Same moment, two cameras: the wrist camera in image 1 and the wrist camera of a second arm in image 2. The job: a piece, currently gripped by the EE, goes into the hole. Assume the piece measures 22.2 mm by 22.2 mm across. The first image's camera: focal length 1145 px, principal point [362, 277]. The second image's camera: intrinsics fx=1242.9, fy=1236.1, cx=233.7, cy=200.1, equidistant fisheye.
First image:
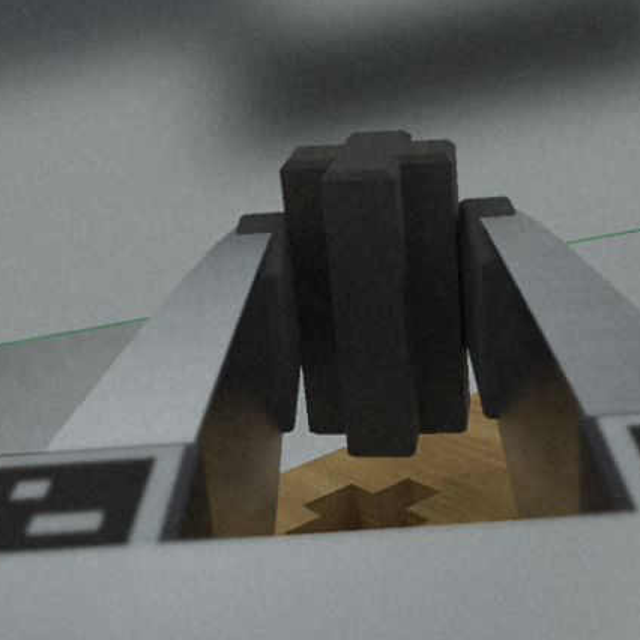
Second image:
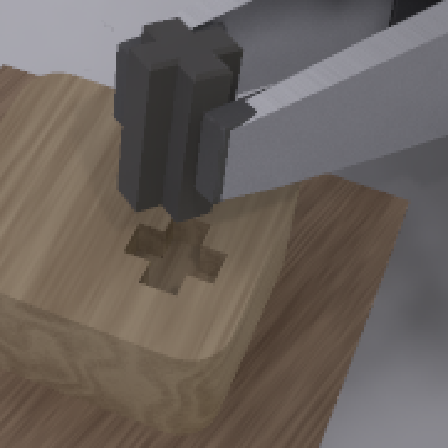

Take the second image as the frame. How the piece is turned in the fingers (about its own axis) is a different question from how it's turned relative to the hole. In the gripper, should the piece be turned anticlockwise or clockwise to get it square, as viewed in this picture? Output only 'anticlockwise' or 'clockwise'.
anticlockwise
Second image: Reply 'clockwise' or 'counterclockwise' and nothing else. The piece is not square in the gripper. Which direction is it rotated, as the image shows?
clockwise
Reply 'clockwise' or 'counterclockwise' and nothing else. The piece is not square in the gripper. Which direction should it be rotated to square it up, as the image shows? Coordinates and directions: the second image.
counterclockwise
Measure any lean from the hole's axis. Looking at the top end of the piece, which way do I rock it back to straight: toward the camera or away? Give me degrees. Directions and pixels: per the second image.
Toward the camera, 11°
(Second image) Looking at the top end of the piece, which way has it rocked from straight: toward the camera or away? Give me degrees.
Away from the camera, 11°
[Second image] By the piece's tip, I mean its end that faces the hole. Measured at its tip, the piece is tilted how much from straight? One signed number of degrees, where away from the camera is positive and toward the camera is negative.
-11°
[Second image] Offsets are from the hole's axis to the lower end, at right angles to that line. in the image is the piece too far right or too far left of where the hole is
too far left
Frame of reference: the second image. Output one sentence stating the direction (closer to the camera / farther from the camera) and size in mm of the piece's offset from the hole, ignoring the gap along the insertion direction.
The piece is 7.1 mm farther from the camera.
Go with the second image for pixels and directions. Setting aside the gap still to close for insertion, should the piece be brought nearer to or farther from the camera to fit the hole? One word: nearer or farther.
nearer
